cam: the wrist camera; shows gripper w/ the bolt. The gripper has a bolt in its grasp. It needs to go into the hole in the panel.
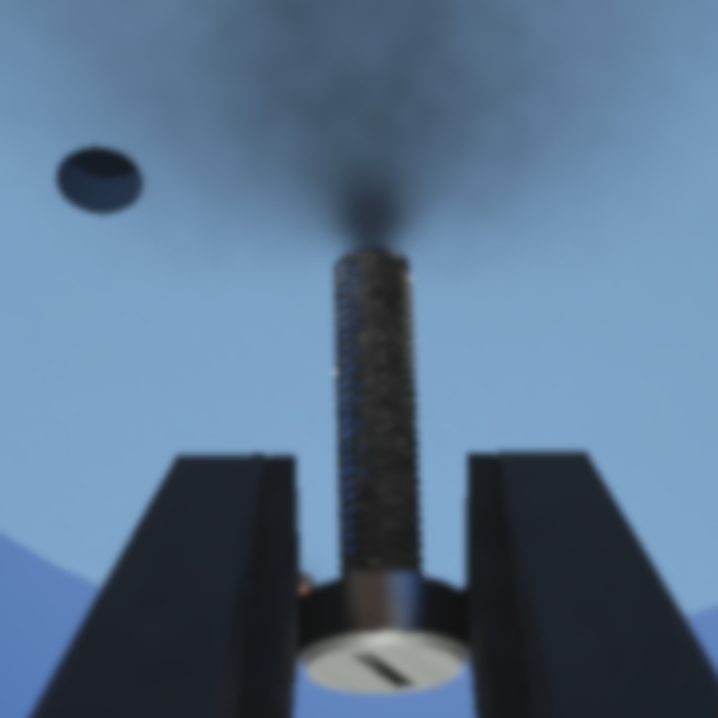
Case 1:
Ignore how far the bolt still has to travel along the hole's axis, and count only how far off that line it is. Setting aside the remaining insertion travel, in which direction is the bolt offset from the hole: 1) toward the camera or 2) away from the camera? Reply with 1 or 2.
2
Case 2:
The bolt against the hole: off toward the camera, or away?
away
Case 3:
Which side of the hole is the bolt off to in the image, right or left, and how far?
Right, 17.0 mm
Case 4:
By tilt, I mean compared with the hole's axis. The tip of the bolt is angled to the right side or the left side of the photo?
It is angled to the left side.
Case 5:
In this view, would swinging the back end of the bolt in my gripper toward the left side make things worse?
No
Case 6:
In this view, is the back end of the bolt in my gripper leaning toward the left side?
No
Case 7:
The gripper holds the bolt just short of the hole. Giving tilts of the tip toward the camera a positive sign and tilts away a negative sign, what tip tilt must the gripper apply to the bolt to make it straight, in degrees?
-15°
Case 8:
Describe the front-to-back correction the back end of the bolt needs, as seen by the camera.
Leaning toward the camera
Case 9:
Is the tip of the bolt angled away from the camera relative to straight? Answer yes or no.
no
